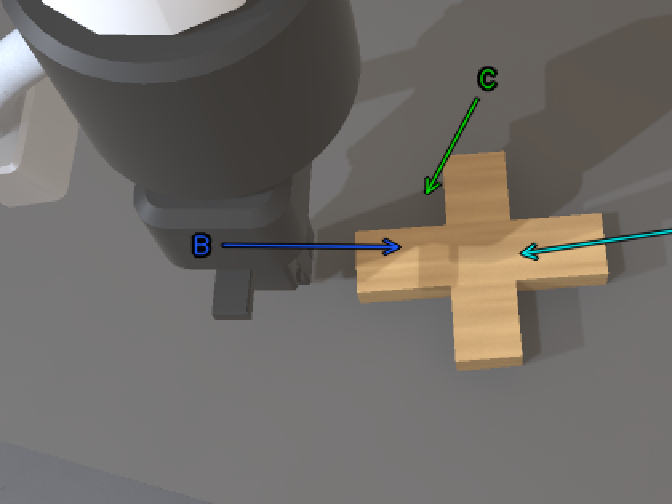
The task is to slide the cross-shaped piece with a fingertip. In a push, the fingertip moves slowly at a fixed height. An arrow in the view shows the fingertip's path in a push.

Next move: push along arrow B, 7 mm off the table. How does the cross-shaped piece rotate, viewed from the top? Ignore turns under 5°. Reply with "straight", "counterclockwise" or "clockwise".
straight
